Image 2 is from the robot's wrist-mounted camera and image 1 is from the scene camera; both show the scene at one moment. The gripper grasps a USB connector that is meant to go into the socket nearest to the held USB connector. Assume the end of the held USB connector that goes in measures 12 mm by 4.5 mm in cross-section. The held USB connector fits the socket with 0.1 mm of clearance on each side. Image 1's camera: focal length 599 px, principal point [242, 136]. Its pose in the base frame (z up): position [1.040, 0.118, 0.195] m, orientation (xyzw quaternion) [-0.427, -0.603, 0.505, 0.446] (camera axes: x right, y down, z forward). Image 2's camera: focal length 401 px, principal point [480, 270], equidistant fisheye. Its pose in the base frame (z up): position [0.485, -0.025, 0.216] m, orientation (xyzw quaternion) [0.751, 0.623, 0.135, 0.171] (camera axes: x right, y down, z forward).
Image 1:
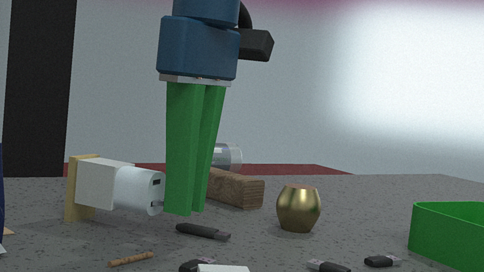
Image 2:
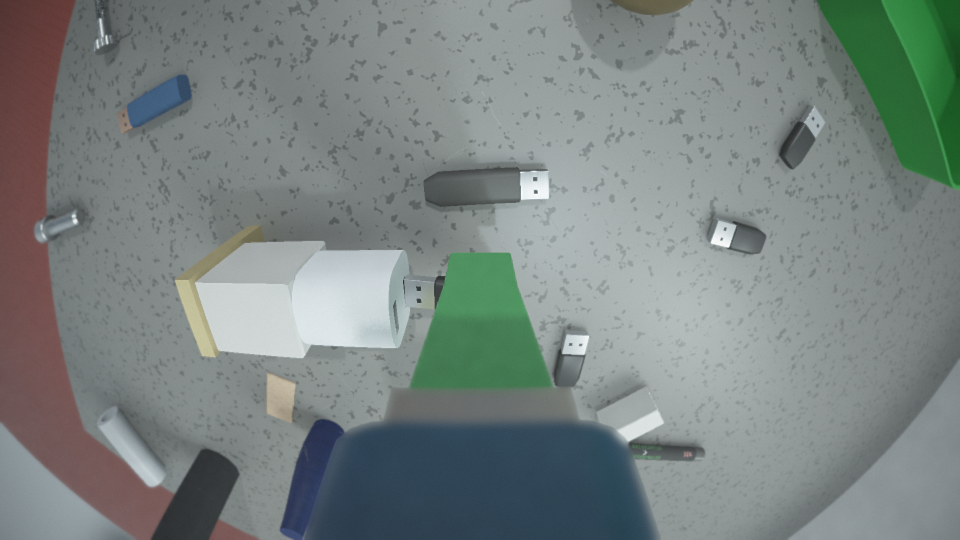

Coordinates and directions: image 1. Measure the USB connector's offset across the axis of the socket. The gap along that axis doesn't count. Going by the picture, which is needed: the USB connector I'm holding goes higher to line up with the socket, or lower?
lower
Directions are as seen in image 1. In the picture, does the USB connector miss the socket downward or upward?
It misses upward in the picture.
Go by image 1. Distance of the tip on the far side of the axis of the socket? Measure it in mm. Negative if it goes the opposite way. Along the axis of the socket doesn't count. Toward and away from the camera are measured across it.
1
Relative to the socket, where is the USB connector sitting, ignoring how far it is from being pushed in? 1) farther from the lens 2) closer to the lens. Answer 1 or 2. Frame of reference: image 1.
1
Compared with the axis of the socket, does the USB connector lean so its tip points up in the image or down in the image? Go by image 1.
Down
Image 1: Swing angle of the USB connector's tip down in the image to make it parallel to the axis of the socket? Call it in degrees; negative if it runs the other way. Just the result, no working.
-6
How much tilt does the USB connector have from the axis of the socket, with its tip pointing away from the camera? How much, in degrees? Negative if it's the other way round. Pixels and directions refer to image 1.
4
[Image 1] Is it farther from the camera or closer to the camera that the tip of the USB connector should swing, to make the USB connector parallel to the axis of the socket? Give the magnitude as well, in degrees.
4° closer
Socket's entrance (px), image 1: [154, 203]
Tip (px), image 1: [156, 201]
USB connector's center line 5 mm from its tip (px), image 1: [160, 202]
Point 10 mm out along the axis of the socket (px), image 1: [164, 205]
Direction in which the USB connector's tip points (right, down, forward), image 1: [-0.89, -0.03, 0.45]
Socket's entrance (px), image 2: [405, 291]
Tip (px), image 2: [406, 290]
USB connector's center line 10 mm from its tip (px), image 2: [431, 293]
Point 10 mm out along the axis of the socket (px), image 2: [430, 292]
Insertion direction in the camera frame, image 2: [-1.00, 0.00, 0.01]
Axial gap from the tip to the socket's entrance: 1 mm
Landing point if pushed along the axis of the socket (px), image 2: [404, 290]
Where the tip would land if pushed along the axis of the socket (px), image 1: [155, 201]
